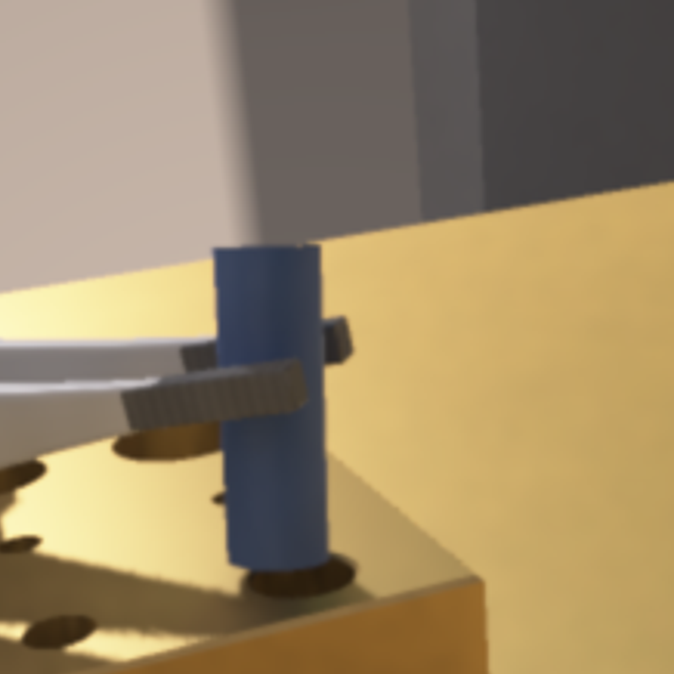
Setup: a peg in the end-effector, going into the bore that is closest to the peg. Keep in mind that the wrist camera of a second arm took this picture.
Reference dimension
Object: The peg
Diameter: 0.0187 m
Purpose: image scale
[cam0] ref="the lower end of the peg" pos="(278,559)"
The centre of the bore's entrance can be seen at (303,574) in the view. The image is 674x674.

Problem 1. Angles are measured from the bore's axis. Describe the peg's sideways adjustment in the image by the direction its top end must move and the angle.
Left, 5°
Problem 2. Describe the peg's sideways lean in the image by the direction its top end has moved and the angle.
Right, 5°
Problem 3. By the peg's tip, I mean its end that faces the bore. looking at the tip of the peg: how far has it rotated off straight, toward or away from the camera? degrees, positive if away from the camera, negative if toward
-11°
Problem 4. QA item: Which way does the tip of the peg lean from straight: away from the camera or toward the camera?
The tip leans 11° toward the camera.
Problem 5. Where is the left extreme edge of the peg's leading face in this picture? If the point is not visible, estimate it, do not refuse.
(226,561)
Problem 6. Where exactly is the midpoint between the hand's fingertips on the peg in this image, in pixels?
(323,360)
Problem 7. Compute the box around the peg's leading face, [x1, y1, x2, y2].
[227, 548, 329, 570]
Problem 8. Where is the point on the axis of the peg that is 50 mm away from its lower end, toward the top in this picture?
(267,273)
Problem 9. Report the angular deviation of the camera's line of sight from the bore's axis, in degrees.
66°
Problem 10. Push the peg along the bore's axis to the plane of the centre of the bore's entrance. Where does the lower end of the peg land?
(279,573)
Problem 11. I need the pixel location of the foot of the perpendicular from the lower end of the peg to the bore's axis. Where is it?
(301,560)
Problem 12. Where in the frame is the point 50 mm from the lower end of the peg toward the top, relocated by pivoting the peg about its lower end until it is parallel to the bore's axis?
(243,282)
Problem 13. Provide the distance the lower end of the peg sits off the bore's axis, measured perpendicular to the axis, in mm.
4.6 mm
